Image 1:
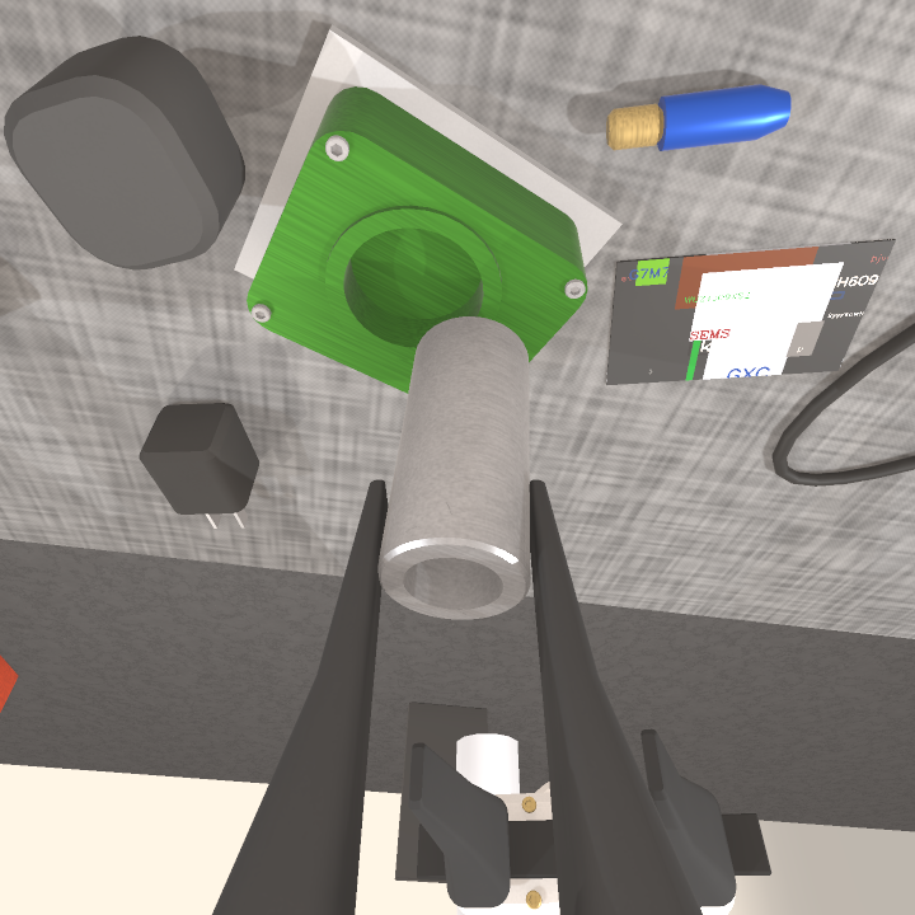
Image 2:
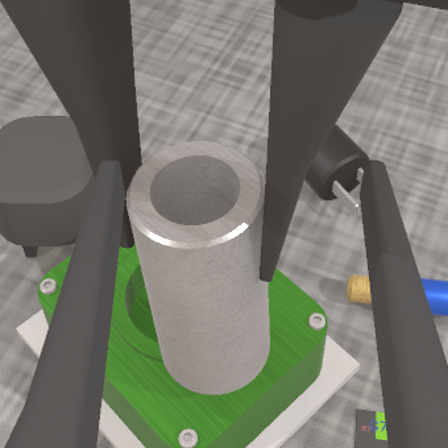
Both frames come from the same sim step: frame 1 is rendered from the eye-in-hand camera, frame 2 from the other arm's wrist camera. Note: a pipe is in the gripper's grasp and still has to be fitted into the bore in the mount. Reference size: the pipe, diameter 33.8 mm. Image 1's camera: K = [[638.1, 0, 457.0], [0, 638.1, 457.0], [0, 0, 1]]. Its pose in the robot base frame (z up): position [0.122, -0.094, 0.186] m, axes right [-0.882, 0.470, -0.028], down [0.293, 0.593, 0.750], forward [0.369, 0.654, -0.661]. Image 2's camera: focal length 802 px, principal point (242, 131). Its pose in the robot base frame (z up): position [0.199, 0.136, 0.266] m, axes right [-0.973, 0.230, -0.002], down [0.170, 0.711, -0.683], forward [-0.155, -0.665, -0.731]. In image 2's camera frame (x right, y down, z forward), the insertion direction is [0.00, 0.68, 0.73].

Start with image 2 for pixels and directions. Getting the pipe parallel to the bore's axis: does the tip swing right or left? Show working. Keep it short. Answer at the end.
Tip at (215, 343)
50 mm back along its center line: (203, 248)
If it were straight, that would be at (210, 250)
The difference has a component of 7.3 px left
At about 3.78 px/mm, that's 7.3 / 3.78 = 1.9 mm
Its tail end leans asin(1.9 / 50) = 2° that way, so its tip points right
Final answer: Left
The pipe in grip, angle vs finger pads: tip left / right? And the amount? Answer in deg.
Right, 4 degrees
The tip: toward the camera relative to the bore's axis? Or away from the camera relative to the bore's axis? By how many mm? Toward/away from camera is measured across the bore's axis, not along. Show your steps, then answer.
Image 2: tip at (215, 343), bore at (183, 293)
Image 1: tip at (471, 363), bore at (413, 292)
Let g be the gap along the axis, d the offset away from image 2's camera, and s the offset to the right in image 2
s ≈ 8.9 mm
In image 2 it looks -16.3 mm out along the axis: 0.53 g + 0.85 d - 0.03 s = -16.3
In image 1 it looks 17.7 mm out along the axis: 0.57 g - 0.71 d - 0.41 s = 17.7
Solving: g = 7.9 mm, d = -23.8 mm
Final answer: Toward, 23.8 mm
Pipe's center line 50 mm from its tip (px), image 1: (460, 496)
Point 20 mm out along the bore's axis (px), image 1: (408, 337)
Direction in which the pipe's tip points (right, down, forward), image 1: [0.07, -0.75, 0.66]
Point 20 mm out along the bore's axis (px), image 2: (180, 259)
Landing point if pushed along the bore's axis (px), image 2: (216, 355)
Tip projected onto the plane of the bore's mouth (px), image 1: (472, 347)
